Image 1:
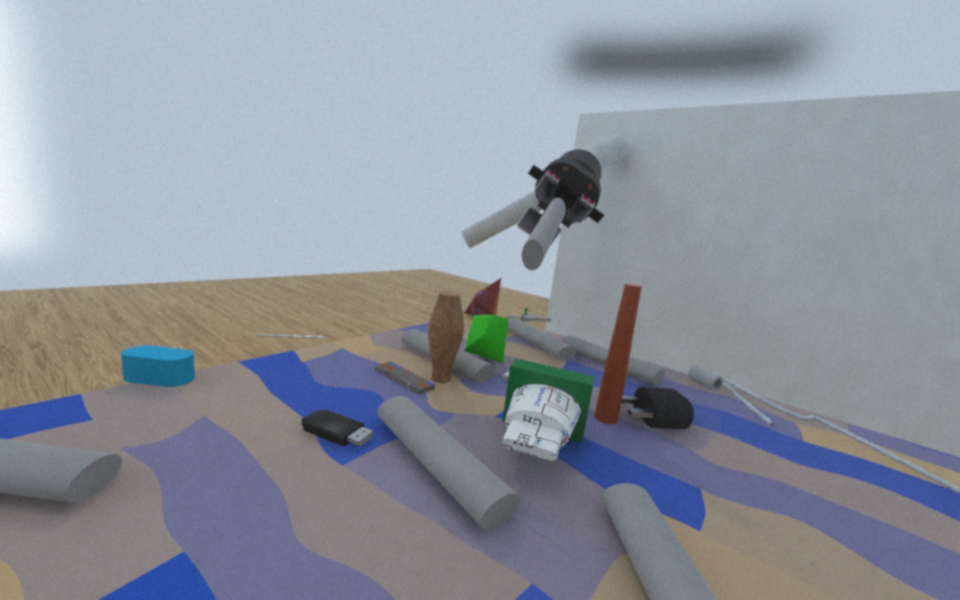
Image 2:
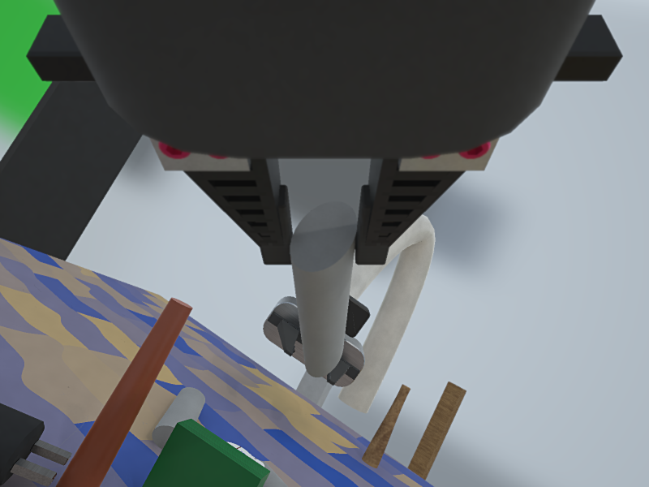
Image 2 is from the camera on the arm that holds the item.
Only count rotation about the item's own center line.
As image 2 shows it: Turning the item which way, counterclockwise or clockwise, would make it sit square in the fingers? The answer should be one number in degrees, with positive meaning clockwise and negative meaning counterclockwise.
-30
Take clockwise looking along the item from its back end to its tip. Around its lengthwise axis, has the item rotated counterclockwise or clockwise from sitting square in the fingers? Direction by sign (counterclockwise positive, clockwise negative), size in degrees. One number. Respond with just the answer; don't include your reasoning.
-30
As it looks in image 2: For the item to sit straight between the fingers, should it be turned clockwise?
No
